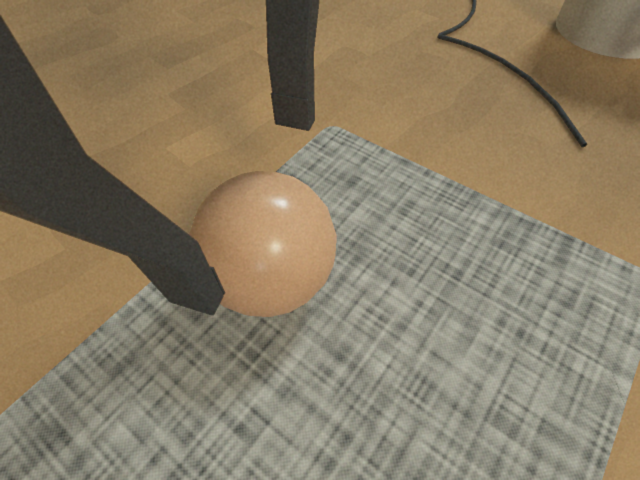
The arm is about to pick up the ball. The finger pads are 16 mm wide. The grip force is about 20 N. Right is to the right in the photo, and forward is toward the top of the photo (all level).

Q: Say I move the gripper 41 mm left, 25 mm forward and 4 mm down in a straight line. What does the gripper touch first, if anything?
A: Nothing
